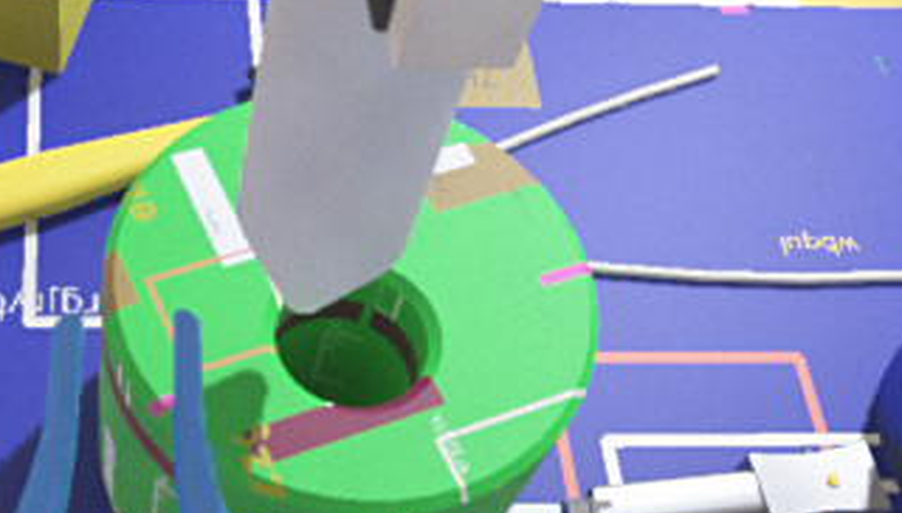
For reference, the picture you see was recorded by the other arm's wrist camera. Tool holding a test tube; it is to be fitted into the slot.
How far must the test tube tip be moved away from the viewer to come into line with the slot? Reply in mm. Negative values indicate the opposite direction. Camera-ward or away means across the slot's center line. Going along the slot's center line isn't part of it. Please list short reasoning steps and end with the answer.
Bottom at [302, 296], slot at [353, 333]
Gap along the axis ≈ 12.0 mm
Pushed straight in, it lands at [293, 334]
Its miss has a component of 18.1 px toward the viewer
Scale that way ≈ 5.18 px/mm
Offset = 18.1 / 5.18 = 3.5 mm
=> 3.5
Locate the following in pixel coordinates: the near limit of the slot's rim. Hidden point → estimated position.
[334, 399]
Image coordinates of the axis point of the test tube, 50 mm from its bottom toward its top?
[356, 88]
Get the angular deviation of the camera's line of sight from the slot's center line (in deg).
32°
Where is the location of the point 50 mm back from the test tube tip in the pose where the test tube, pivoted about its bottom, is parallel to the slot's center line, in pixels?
[356, 88]
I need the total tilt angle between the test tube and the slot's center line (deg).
0°
